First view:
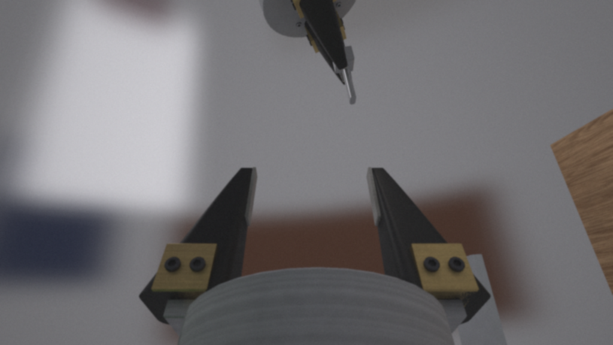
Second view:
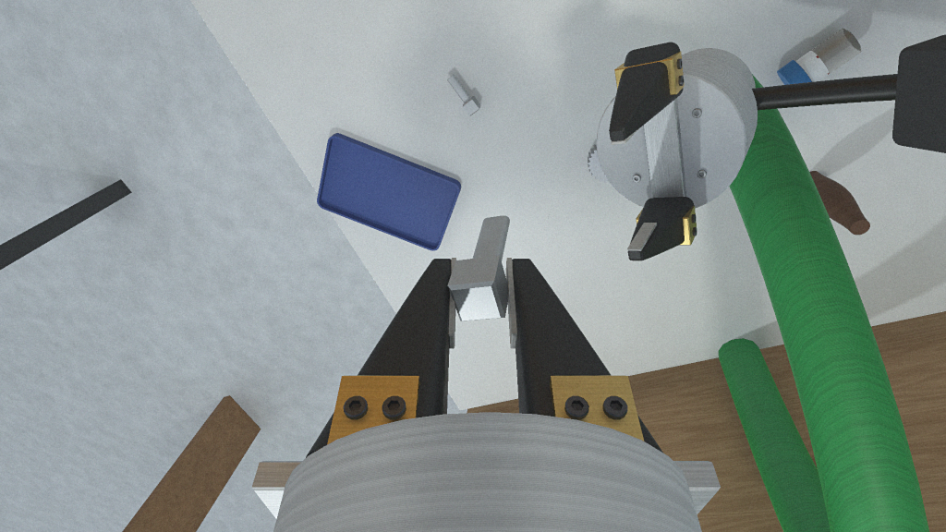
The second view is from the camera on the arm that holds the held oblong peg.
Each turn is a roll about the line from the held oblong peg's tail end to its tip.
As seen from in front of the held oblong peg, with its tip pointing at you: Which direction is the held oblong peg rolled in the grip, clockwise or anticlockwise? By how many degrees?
15 deg clockwise

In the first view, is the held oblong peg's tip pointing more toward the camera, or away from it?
Toward

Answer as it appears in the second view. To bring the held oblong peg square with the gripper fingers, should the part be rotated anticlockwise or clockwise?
Clockwise

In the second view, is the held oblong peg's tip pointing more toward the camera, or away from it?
Away
